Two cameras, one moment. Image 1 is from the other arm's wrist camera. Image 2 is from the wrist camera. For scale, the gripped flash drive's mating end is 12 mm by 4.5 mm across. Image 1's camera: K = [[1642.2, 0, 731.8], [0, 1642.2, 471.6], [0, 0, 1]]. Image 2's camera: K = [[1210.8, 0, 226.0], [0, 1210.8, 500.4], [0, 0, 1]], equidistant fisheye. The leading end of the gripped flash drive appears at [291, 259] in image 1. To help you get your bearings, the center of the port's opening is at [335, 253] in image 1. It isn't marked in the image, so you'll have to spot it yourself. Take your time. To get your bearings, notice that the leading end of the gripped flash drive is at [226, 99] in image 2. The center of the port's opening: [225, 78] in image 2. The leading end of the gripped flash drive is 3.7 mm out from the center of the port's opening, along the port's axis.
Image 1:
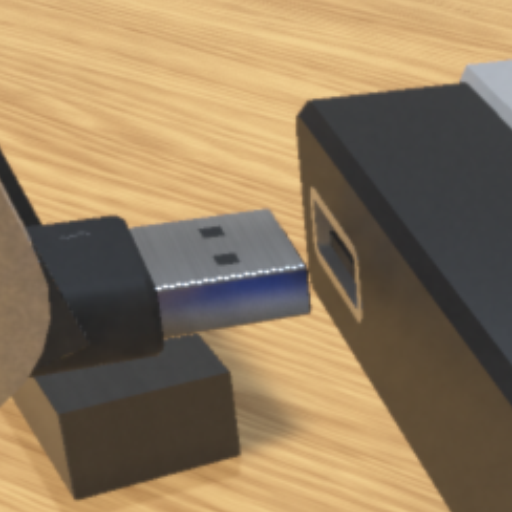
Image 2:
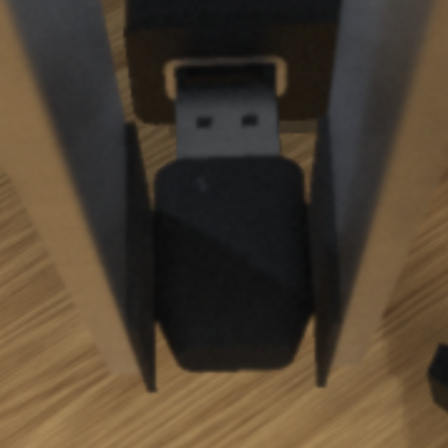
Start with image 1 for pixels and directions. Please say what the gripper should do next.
It's lined up and straight, so push it straight in.

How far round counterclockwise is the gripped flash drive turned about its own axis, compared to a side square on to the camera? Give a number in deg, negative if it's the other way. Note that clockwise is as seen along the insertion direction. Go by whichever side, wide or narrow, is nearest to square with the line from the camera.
-26.7

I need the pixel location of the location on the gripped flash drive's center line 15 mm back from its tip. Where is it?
[103, 288]

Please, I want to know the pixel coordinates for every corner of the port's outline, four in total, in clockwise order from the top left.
[313, 196], [355, 257], [358, 312], [318, 249]

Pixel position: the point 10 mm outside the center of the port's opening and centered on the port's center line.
[215, 271]

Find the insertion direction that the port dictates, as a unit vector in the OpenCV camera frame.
[0.89, -0.21, 0.41]

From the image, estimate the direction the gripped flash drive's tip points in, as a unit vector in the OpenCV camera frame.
[0.89, -0.21, 0.41]

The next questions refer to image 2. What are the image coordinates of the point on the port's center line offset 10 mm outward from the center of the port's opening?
[227, 137]

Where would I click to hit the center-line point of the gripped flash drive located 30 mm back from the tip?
[233, 303]

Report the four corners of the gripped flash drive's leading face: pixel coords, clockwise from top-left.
[175, 89], [276, 85], [276, 111], [177, 114]

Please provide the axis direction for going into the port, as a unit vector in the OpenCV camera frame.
[-0.03, -0.91, 0.42]

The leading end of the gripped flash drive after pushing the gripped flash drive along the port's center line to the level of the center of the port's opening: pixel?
[225, 78]

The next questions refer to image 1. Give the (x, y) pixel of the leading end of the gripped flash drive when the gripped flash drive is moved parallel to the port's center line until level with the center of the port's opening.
[335, 253]
